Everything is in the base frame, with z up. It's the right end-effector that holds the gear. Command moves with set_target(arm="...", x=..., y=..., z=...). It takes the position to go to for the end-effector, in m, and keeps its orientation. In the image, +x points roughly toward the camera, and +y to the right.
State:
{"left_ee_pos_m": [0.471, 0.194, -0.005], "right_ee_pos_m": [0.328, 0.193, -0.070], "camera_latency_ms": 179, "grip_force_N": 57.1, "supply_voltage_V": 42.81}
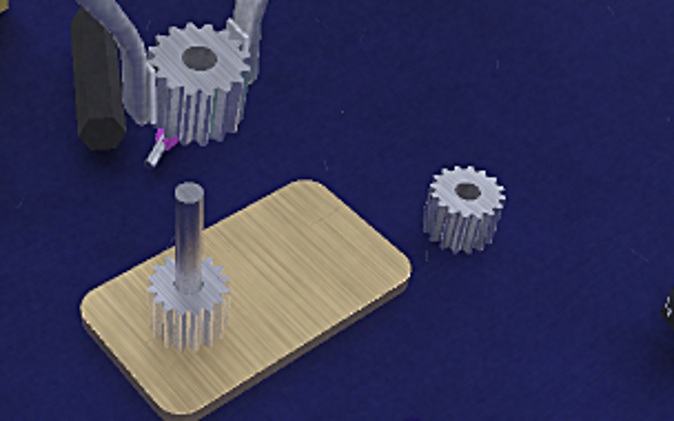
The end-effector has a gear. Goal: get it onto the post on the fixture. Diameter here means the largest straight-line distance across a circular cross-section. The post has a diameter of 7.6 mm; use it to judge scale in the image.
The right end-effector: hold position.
set_target(arm="right", x=0.328, y=0.193, z=-0.070)
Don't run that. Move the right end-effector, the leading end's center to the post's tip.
set_target(arm="right", x=0.326, y=0.192, z=-0.100)
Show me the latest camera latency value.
179 ms
